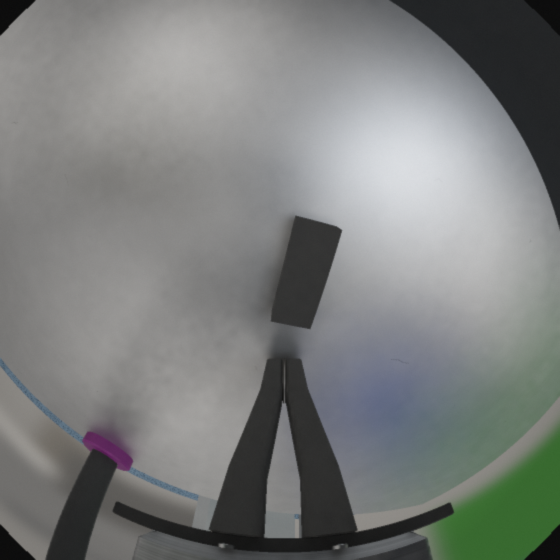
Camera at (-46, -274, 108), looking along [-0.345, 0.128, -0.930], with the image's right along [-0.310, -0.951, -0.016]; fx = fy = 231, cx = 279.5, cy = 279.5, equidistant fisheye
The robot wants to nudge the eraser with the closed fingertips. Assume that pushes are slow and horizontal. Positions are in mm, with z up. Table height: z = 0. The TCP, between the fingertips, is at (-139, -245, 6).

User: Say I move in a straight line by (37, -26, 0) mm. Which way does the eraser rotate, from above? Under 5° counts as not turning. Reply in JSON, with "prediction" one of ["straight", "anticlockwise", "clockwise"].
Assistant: {"prediction": "anticlockwise"}

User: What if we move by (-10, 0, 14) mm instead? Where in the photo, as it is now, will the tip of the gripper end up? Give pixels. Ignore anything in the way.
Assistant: (289, 396)
